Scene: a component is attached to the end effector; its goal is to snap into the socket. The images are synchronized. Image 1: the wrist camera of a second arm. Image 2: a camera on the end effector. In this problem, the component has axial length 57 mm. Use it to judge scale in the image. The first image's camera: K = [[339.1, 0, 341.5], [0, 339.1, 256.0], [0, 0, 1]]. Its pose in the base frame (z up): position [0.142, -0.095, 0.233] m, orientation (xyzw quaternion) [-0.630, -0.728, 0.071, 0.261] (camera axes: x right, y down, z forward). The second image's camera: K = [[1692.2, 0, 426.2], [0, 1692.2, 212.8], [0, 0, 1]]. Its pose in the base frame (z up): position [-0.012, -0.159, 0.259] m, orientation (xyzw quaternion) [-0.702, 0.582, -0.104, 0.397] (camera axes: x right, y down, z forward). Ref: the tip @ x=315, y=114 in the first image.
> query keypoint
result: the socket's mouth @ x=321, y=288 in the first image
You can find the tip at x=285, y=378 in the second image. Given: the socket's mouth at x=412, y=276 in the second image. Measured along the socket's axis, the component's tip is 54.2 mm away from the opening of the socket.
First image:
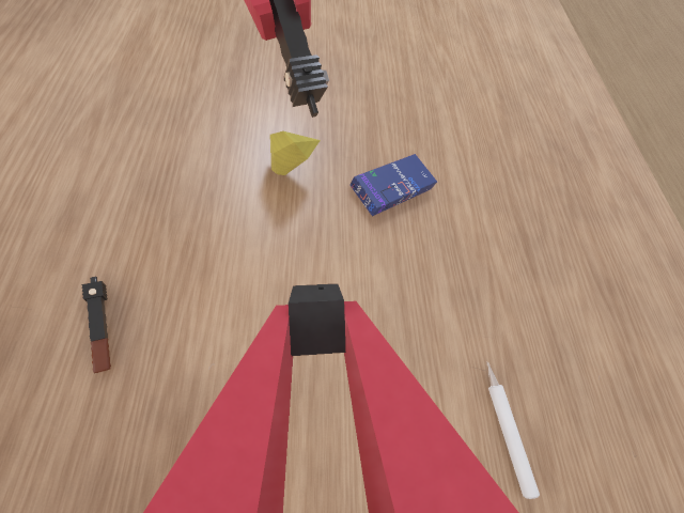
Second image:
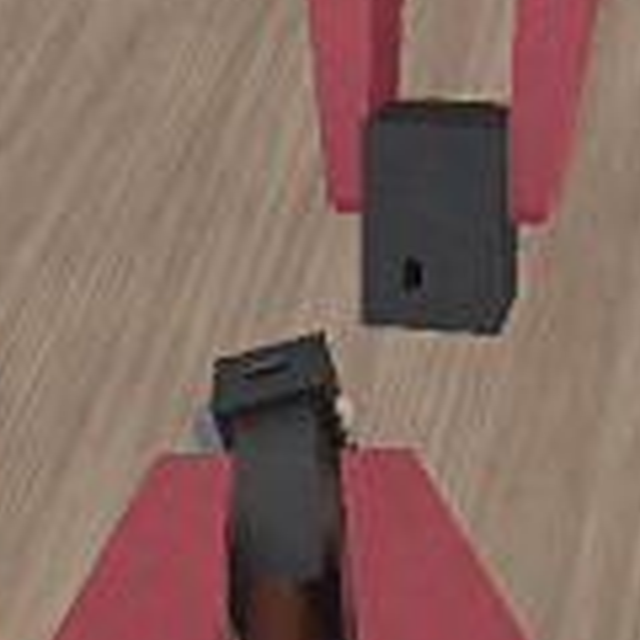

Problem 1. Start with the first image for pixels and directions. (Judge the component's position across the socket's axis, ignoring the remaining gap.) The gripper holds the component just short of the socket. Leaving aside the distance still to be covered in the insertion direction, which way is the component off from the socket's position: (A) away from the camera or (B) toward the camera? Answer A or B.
B
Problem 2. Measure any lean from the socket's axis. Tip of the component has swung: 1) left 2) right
2
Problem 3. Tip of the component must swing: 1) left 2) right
1
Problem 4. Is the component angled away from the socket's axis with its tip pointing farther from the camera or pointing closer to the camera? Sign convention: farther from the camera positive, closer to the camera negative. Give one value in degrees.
-2
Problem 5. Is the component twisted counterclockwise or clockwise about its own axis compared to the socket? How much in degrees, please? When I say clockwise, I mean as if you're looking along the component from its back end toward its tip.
Unclear from this view: probably between 18° clockwise and 23° counterclockwise. A closer look or another angle would help.
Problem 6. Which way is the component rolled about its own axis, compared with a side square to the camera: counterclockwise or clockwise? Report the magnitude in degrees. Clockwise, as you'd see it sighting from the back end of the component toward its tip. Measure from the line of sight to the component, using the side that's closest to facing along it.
Can't tell exactly from this view: somewhere between 13° clockwise and 28° counterclockwise. I'd look again from closer, or from another side.
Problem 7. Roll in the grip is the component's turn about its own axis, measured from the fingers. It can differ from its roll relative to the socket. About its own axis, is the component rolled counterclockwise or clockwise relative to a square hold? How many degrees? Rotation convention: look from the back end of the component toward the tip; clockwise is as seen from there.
Can't tell exactly from this view: probably between 6° counterclockwise and 47° counterclockwise. I'd look again from closer, or from another side.
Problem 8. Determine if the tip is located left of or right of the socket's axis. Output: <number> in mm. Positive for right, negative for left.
0
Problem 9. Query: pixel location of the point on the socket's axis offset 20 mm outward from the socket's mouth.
x=319, y=228
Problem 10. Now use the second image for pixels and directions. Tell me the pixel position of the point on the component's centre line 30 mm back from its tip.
x=287, y=557
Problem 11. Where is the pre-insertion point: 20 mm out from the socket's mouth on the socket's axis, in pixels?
x=374, y=330
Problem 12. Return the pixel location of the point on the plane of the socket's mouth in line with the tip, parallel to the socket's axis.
x=412, y=215
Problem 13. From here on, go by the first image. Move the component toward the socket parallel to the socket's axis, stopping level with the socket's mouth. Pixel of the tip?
x=322, y=292
